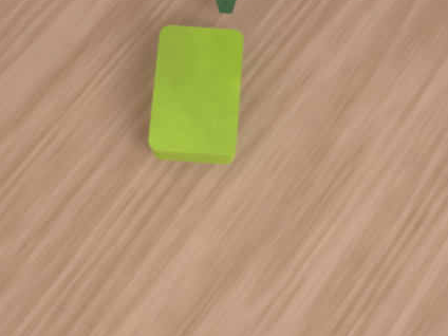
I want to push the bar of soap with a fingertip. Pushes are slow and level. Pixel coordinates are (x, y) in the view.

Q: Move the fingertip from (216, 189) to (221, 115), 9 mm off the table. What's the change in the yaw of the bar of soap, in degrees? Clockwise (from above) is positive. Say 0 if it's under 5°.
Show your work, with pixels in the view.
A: In the view, it goes mostly up.
The center of mass is at (197, 94).
The push's line passes right of the center of mass.
Pushing up, right of the center of mass, turns it counterclockwise.
Answer: -15
